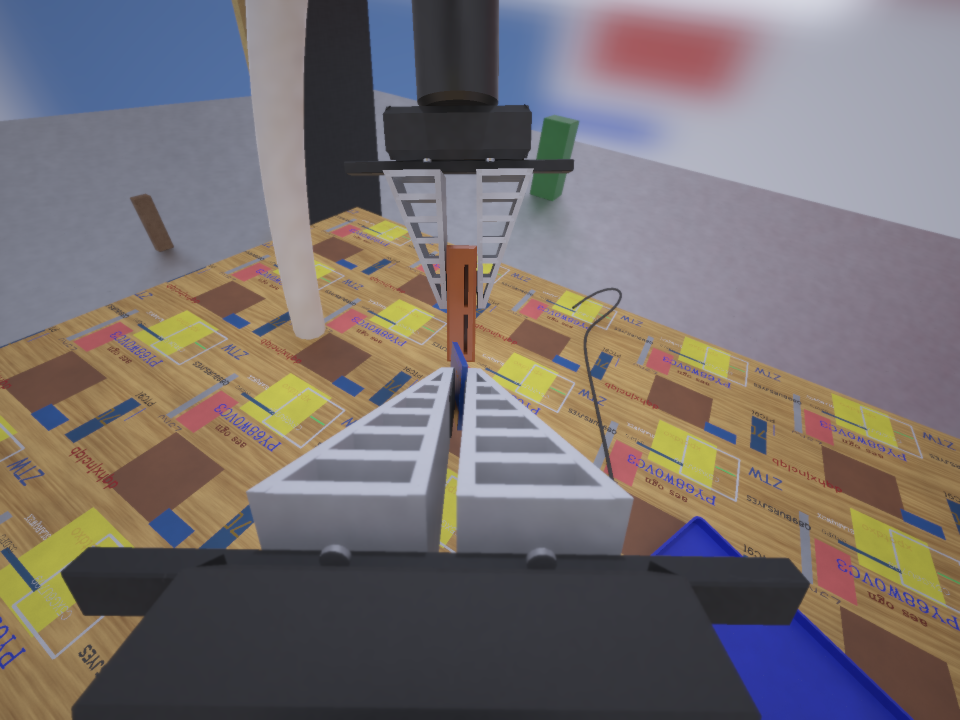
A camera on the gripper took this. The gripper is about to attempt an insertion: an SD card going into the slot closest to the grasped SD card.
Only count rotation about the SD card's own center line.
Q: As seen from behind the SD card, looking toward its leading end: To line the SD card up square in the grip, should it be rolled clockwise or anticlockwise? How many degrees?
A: Anticlockwise, 4°
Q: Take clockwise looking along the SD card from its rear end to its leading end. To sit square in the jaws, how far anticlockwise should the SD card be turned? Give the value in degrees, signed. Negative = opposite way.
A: +4
